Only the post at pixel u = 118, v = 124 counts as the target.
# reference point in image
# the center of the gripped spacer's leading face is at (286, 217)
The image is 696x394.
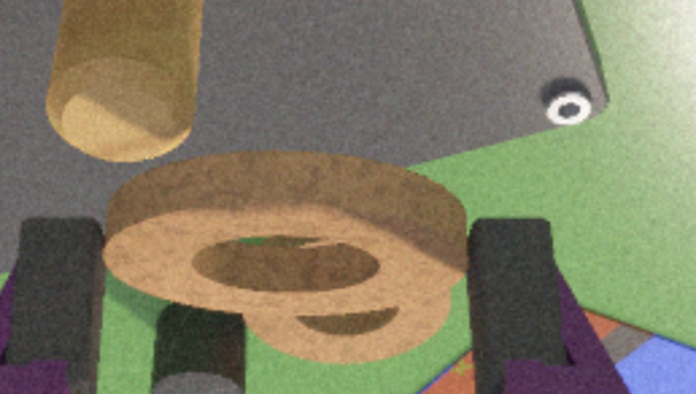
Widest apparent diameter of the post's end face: 113 px
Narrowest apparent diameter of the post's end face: 76 px
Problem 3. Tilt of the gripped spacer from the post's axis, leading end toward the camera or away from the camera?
Toward
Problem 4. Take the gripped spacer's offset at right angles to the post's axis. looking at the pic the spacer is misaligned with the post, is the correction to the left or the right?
to the left
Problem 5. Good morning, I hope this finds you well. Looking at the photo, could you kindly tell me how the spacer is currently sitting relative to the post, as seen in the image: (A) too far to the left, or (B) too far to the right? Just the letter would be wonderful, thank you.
B
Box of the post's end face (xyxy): [62, 84, 175, 162]
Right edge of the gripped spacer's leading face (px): (462, 226)
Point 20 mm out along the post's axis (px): (100, 271)
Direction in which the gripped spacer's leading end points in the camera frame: [0.02, -0.91, 0.40]
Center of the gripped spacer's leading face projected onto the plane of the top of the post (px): (287, 105)
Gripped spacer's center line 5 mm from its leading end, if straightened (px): (286, 257)
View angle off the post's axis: 47°
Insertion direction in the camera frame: [0.01, -0.72, 0.69]
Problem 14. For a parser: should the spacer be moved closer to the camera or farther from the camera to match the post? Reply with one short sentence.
It should be moved farther from the camera.
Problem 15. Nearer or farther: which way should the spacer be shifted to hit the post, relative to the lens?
Farther
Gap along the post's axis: 15.6 mm
